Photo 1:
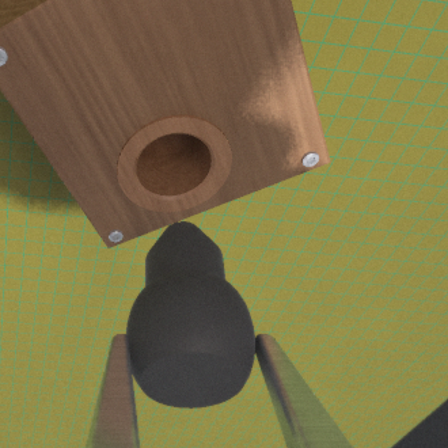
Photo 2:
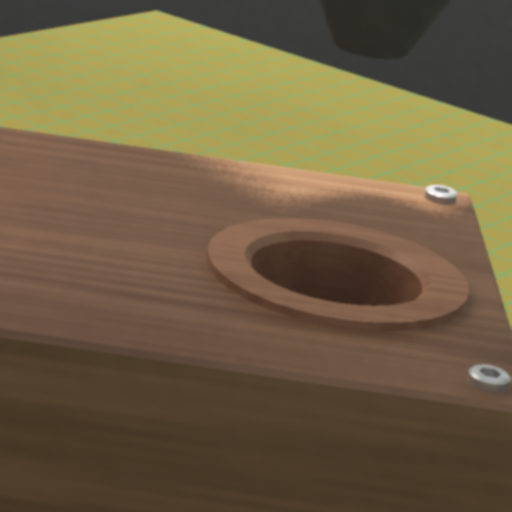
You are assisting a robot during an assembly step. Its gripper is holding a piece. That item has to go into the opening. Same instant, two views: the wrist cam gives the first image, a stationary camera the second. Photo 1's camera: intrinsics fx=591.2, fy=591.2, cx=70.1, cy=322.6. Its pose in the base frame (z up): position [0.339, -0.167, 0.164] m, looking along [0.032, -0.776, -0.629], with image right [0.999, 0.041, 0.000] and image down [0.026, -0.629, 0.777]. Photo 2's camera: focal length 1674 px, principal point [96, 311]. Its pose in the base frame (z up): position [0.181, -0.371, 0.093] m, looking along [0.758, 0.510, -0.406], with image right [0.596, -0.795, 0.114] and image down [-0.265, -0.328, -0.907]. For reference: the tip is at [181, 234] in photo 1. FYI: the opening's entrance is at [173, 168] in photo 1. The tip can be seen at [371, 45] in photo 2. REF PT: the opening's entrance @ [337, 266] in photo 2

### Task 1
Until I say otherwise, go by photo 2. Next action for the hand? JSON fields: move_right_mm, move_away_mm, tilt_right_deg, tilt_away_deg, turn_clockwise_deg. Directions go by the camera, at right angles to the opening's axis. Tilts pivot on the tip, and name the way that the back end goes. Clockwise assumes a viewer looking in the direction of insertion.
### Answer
{"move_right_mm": 1.0, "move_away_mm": 1.0, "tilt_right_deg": 0, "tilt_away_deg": 4, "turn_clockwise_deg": 0}
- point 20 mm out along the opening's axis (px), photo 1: [181, 210]
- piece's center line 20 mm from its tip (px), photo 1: [185, 288]
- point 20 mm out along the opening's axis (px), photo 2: [363, 127]
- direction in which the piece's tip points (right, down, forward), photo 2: [-0.09, 0.88, 0.47]
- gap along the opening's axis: 31.2 mm
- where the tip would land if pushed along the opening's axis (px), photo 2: [330, 268]
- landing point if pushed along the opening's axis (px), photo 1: [169, 166]

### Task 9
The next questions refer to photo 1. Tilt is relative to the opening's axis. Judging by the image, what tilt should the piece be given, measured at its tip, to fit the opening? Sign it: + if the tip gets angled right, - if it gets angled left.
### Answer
-4°

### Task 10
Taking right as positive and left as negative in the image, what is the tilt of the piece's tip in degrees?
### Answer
4°
